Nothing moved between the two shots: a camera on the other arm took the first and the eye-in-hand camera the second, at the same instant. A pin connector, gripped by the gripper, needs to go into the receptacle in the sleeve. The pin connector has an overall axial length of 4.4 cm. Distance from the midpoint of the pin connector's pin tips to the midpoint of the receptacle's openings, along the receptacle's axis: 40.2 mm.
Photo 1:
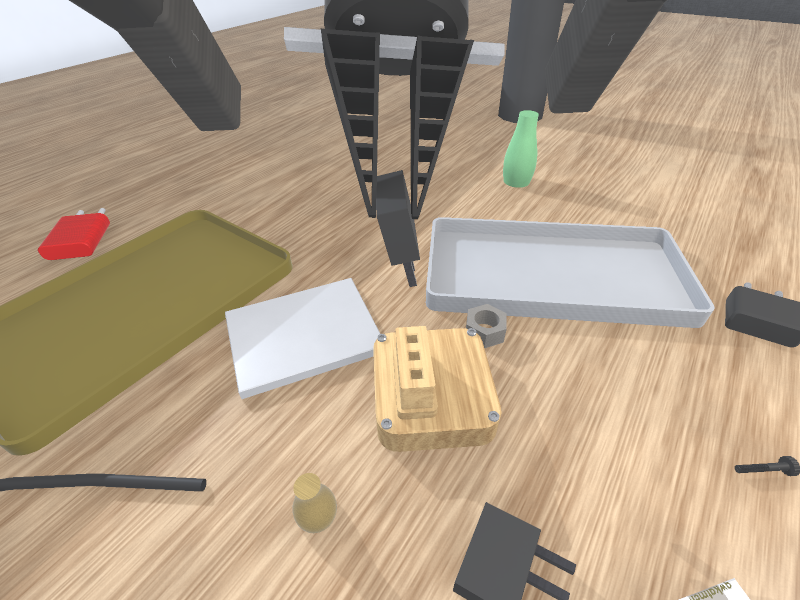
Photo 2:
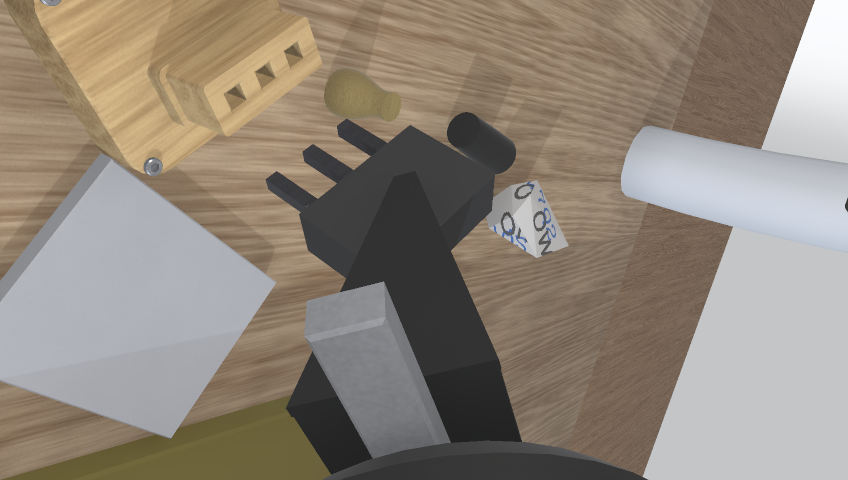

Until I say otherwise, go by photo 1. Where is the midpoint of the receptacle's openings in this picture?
[414, 355]
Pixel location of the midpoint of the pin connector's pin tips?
[411, 269]
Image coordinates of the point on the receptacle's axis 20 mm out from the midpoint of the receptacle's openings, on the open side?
[414, 328]
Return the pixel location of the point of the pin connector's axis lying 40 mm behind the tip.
[392, 198]
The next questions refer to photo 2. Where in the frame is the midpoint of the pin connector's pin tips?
[308, 153]
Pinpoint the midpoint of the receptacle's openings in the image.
[267, 75]
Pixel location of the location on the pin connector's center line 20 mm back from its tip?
[367, 190]
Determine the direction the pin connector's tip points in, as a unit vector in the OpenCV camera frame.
[-0.76, -0.50, 0.41]
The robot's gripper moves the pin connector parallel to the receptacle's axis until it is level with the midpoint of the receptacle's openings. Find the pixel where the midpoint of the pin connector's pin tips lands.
[211, 115]
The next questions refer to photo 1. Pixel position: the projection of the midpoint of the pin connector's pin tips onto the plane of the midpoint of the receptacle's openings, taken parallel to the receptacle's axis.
[411, 325]
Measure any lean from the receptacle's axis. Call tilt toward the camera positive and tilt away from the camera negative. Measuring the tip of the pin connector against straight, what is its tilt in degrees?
+1.7°
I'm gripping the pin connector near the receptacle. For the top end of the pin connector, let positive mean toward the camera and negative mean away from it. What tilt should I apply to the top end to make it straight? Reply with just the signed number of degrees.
1.7
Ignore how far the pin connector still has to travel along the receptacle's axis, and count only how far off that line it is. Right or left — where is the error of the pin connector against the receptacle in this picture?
Left
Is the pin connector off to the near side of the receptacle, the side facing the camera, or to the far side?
far
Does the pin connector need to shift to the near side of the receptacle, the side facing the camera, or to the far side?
near
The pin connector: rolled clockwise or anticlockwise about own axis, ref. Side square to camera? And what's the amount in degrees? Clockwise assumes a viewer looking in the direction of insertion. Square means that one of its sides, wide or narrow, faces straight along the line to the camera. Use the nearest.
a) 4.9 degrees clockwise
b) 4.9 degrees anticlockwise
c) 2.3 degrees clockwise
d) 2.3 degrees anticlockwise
a
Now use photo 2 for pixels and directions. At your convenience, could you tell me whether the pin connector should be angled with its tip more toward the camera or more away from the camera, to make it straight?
Away
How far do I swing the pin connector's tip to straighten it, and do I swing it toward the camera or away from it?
7.1°, away from the camera
